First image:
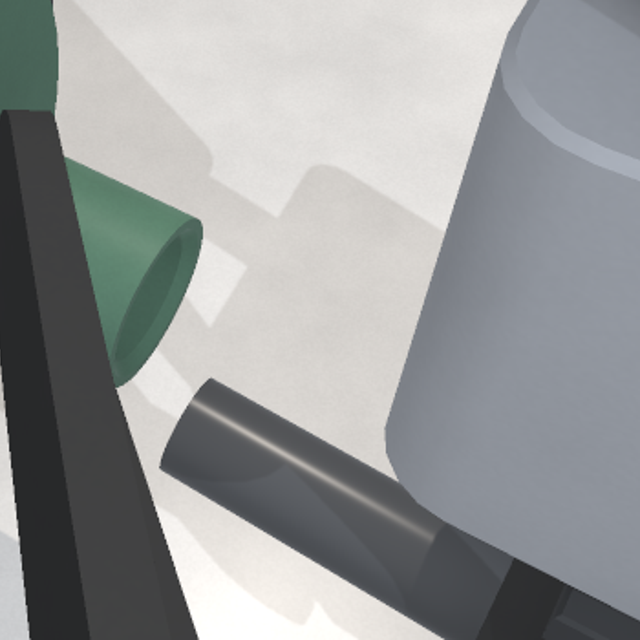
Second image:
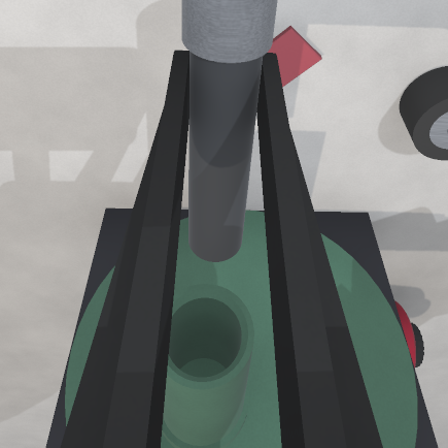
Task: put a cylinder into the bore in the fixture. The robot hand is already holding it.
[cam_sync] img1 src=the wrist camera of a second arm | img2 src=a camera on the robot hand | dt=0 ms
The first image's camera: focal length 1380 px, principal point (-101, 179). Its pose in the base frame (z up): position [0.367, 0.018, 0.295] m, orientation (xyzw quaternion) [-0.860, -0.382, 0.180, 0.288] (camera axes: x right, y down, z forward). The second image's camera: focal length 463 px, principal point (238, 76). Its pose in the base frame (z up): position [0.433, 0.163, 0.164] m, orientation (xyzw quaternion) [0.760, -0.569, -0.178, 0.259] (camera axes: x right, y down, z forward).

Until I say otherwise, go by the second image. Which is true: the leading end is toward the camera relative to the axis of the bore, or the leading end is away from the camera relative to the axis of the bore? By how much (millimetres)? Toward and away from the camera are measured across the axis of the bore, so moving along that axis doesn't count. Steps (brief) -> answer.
The second image: leading end at (215, 237), bore at (203, 332)
The first image: leading end at (186, 424), bore at (156, 303)
Let g be the gap along the axis, d the offset away from the second image's camera, and s the offset to the right in the second image
s ≈ 2.7 mm
In the second image it looks 29.9 mm out along the axis: 0.42 g + 0.91 d - 0.02 s = 29.9
In the first image it looks 14.8 mm out along the axis: 0.97 g + 0.2 d - 0.13 s = 14.8
Solving: g = 9.8 mm, d = 28.4 mm
Answer: away, 28.4 mm
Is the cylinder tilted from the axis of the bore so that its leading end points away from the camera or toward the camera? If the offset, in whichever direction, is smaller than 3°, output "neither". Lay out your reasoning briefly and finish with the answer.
If it were straight, the cylinder would be seen about 34° from end-on
It's seen about 36° from end-on
Its tail end leans 36 - 34 = 2° away from the camera, so its leading end points toward the camera
Answer: neither
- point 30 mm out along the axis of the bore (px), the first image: (317, 384)
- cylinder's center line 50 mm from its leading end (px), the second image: (221, 134)
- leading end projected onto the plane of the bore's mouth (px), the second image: (214, 253)
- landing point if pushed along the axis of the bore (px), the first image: (140, 399)
